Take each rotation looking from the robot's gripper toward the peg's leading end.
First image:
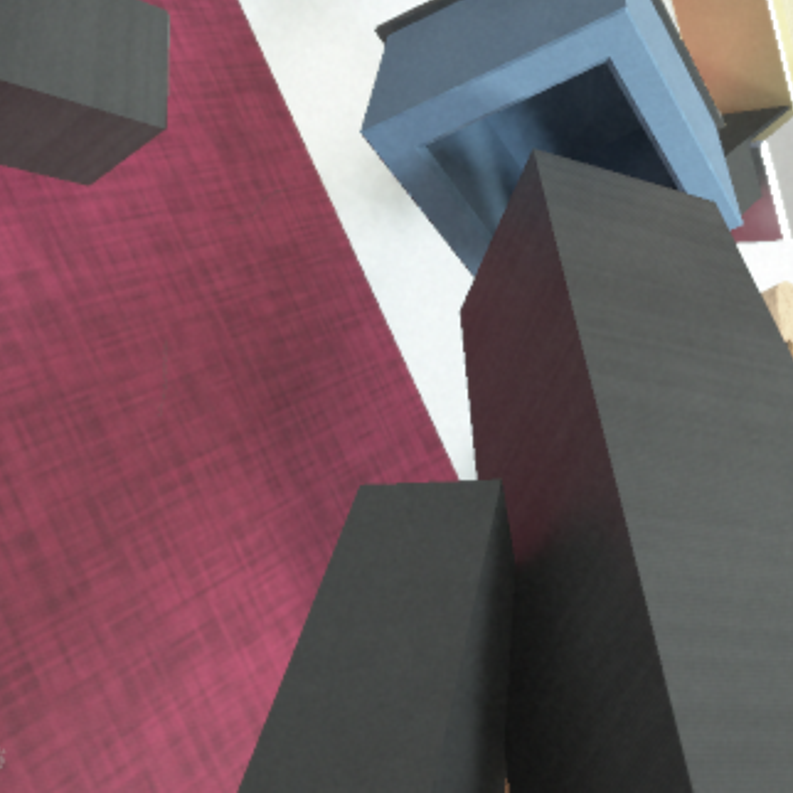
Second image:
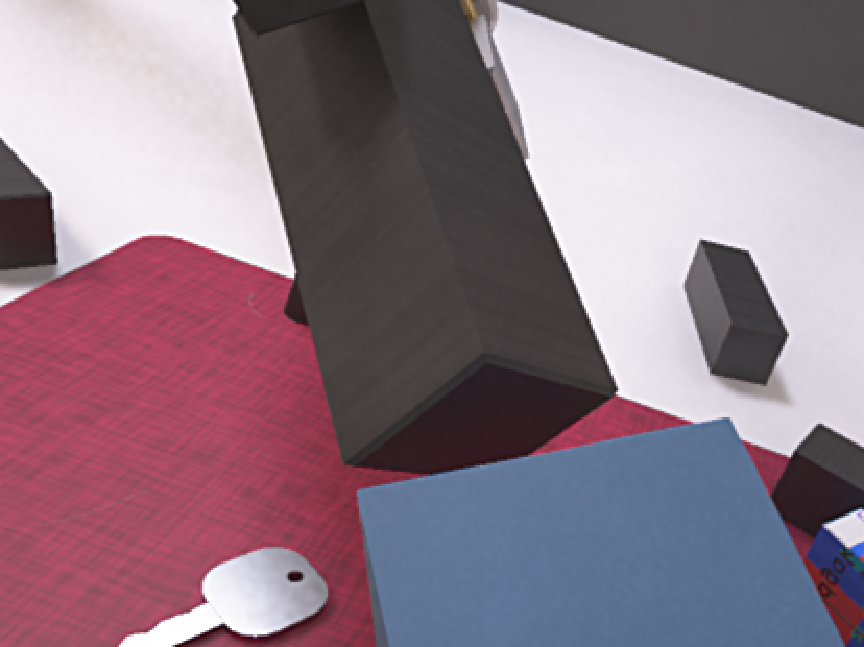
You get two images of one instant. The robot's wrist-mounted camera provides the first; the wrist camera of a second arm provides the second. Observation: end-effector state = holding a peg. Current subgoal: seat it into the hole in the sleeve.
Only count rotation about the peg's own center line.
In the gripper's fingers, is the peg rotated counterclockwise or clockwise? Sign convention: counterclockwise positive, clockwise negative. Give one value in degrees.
-28.7
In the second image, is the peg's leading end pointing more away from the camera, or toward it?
Toward
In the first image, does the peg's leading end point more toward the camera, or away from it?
Away
